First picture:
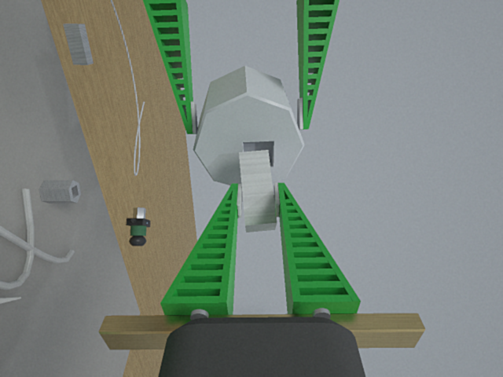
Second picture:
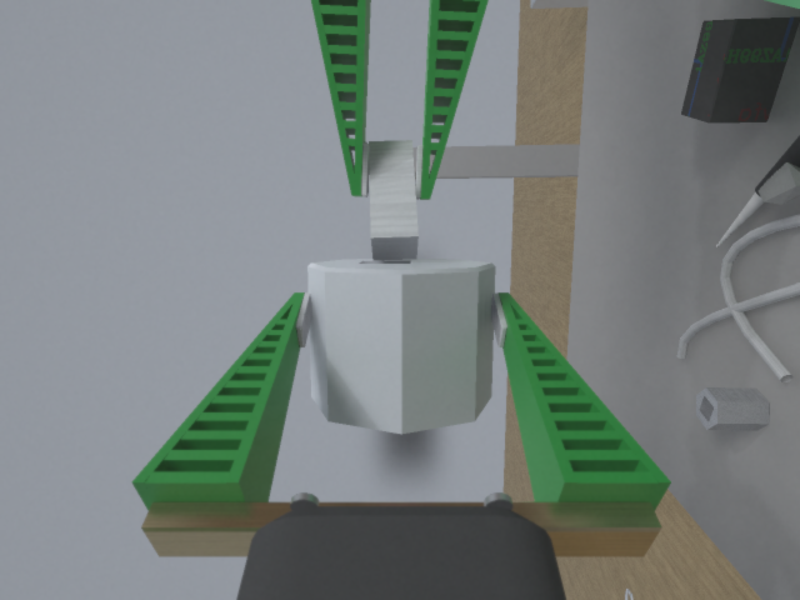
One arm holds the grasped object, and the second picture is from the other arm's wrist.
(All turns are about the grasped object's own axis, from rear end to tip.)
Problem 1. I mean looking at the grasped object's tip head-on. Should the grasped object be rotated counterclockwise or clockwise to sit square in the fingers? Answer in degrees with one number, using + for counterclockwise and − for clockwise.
-1
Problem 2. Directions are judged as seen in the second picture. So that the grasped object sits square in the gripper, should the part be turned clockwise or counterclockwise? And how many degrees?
Clockwise, 1 degree
